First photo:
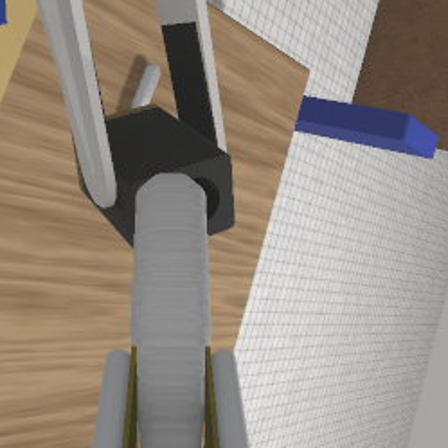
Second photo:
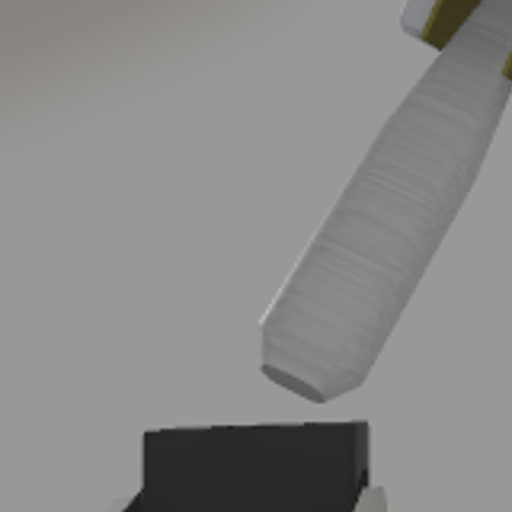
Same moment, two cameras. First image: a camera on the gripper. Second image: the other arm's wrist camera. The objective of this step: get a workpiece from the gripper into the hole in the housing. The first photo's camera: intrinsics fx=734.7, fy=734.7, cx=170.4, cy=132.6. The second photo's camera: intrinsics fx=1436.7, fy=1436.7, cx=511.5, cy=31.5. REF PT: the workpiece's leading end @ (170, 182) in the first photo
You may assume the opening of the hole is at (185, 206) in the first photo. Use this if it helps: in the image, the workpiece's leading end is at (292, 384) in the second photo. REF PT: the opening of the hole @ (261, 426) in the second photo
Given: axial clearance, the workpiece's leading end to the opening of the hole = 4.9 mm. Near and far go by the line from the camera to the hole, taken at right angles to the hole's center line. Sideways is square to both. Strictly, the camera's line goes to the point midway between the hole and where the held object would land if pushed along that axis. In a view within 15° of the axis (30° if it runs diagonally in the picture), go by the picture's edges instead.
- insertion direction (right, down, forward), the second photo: [0.03, 0.97, -0.24]
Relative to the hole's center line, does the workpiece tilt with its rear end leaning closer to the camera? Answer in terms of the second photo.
no
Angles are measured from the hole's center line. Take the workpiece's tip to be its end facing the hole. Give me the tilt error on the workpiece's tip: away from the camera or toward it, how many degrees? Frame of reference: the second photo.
Toward the camera, 18.3°
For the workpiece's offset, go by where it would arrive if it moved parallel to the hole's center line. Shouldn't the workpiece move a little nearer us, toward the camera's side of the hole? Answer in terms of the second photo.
No
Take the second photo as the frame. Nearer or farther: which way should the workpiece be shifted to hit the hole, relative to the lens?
Farther
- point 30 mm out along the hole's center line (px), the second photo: (263, 188)
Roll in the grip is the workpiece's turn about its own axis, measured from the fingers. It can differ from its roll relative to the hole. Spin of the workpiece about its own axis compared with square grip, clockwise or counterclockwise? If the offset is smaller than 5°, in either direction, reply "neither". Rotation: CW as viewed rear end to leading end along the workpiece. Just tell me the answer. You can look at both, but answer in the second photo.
neither
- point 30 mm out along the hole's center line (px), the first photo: (257, 270)
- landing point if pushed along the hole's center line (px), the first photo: (160, 173)
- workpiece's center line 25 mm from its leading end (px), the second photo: (390, 217)
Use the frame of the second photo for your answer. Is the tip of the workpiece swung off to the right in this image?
No.
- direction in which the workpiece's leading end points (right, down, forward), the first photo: [0.00, -0.70, 0.71]
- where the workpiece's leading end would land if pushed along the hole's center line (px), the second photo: (292, 426)
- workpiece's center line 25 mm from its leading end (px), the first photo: (170, 280)
